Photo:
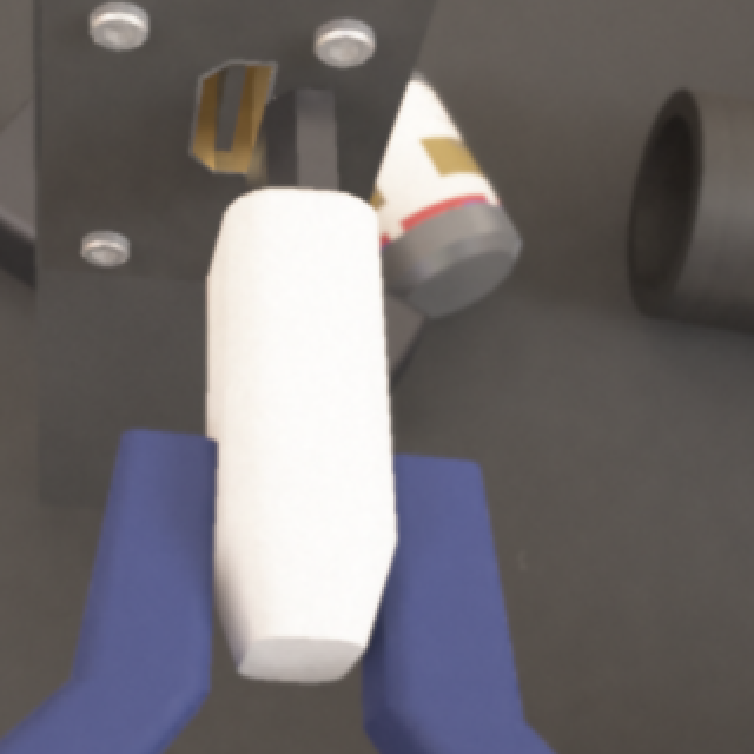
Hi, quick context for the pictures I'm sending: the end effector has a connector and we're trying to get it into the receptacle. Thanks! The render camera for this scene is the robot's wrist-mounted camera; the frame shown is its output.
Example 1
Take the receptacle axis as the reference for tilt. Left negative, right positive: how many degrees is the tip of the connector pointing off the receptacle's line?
-2°
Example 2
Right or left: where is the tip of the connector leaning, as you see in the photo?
left
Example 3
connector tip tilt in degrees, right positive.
-2
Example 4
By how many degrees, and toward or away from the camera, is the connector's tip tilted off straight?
2 degrees, toward the camera.
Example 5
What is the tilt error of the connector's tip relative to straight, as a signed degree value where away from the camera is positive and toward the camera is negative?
-2°
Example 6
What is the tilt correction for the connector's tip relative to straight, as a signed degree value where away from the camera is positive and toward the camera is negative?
+2°
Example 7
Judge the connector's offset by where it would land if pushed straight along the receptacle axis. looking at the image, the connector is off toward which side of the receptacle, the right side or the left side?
the right side
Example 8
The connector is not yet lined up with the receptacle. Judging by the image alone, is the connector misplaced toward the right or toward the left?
Toward the right
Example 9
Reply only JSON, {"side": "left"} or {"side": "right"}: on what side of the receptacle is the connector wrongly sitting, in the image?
{"side": "right"}
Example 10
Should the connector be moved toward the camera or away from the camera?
away from the camera
